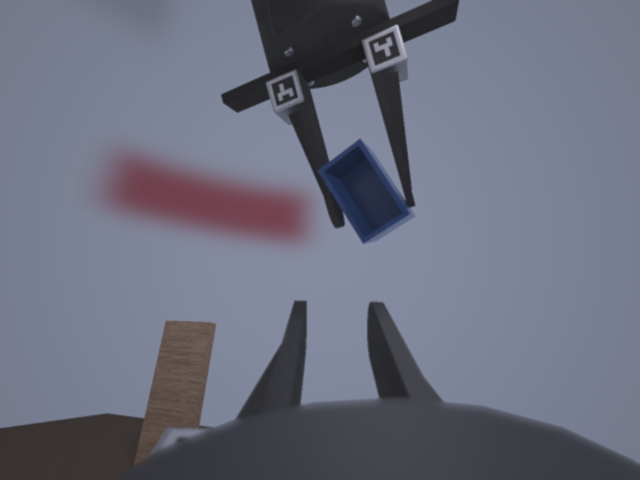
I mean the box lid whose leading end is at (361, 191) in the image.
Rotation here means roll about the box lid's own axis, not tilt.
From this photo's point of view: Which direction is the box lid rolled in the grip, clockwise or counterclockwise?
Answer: counterclockwise
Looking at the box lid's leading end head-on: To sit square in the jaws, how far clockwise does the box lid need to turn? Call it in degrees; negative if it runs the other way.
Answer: +17.1
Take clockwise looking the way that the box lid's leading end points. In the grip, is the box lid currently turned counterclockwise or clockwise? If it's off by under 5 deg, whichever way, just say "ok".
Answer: clockwise
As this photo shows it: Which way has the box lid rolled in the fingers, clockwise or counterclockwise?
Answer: counterclockwise
